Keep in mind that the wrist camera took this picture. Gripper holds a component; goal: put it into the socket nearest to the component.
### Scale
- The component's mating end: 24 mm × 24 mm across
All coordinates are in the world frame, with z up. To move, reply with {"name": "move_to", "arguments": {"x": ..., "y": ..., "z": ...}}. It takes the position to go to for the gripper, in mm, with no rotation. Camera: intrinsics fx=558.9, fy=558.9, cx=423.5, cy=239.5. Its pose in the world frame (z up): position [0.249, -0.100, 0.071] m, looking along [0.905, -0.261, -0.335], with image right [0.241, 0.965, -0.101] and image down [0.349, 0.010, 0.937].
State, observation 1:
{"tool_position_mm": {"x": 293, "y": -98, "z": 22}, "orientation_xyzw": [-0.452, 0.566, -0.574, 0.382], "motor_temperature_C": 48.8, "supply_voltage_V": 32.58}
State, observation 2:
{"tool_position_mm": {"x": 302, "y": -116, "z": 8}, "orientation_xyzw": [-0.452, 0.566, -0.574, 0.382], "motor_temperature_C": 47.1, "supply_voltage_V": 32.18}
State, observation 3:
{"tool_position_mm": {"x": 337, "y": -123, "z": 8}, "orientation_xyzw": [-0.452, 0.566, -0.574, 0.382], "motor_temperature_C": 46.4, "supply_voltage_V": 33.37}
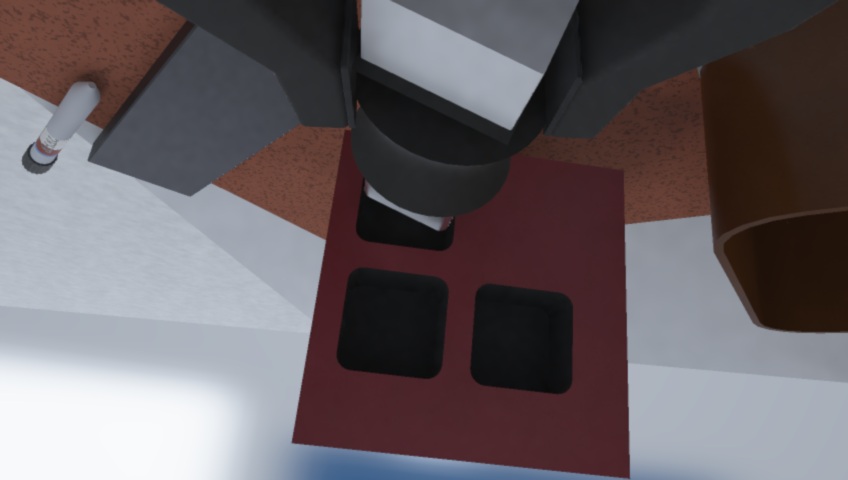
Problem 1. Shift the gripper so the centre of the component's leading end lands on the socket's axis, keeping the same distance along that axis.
{"name": "move_to", "arguments": {"x": 336, "y": -125, "z": 11}}

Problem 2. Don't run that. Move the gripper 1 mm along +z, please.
{"name": "move_to", "arguments": {"x": 337, "y": -123, "z": 9}}

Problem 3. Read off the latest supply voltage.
33.37 V

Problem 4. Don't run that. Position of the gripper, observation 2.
{"x": 302, "y": -116, "z": 8}
